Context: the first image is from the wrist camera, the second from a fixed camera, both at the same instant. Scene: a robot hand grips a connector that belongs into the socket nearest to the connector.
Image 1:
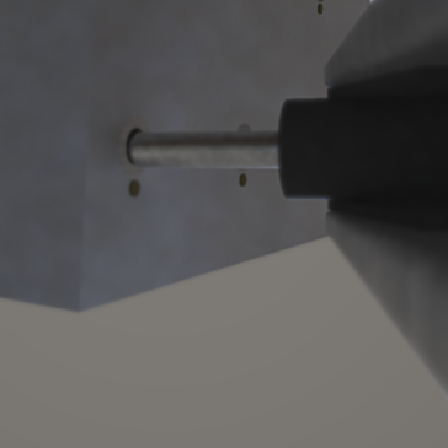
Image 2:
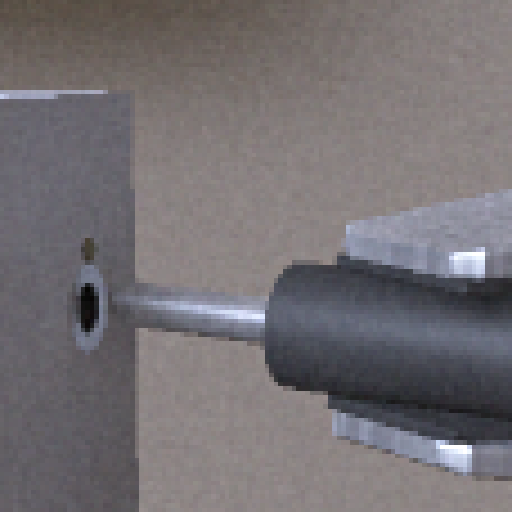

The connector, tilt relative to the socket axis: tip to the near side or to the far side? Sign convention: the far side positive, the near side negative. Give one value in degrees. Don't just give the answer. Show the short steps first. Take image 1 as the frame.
If it were straight, the connector would be seen about 59° from end-on
It's seen about 67° from end-on
Its tail end leans 67 - 59 = 8° to the far side, so its tip points to the near side
=> -8

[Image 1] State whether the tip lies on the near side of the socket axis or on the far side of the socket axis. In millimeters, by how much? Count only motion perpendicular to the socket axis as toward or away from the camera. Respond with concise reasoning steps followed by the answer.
Image 1: tip at (134, 149), socket at (135, 146)
Image 2: tip at (117, 301), socket at (88, 308)
Let g be the gap along the axis, d the offset away from image 1's camera, and s the offset downward in image 1
s ≈ 0.4 mm
In image 1 it looks -0.1 mm out along the axis: 0.86 g + 0.51 d = -0.1
In image 2 it looks 2.6 mm out along the axis: 0.9 g - 0.42 d - 0.03 s = 2.6
Solving: g = 1.6 mm, d = -2.8 mm
=> 2.8 mm to the near side

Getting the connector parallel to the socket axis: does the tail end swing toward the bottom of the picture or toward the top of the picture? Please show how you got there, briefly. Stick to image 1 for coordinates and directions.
Tip at (134, 149)
30 mm back along its center line: (404, 148)
If it were straight, that would be at (397, 167)
The difference has a component of 20.1 px toward the top of the picture
At about 9.96 px/mm, that's 20.1 / 9.96 = 2.0 mm
Its tail end leans asin(2.0 / 30) = 4° that way, so its tip points toward the bottom of the picture
=> Down

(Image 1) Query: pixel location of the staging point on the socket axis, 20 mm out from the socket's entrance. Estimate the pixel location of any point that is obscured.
(294, 156)

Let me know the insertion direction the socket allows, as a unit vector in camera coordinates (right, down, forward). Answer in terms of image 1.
[-0.88, -0.06, 0.48]

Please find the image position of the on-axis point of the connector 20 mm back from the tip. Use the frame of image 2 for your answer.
(314, 327)

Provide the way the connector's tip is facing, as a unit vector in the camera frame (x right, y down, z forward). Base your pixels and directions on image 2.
[-0.87, -0.20, 0.45]

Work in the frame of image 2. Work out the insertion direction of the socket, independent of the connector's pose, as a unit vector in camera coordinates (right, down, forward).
[-0.93, -0.10, 0.34]

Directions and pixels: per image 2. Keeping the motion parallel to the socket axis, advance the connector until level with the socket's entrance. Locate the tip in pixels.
(101, 301)

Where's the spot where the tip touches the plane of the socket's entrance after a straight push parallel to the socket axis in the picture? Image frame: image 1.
(122, 149)
